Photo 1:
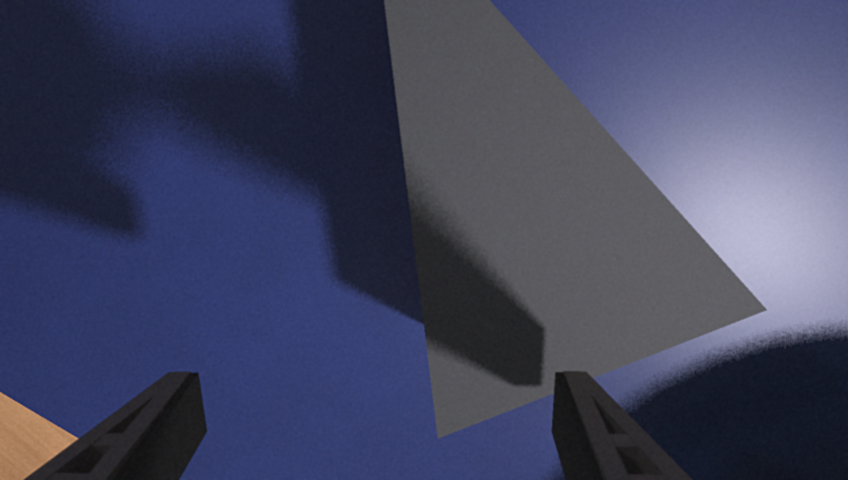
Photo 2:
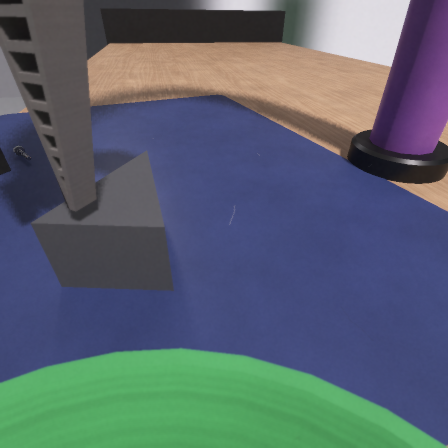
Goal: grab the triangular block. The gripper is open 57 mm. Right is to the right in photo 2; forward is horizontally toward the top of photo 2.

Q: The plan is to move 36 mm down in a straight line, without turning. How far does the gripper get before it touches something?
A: About 10 mm
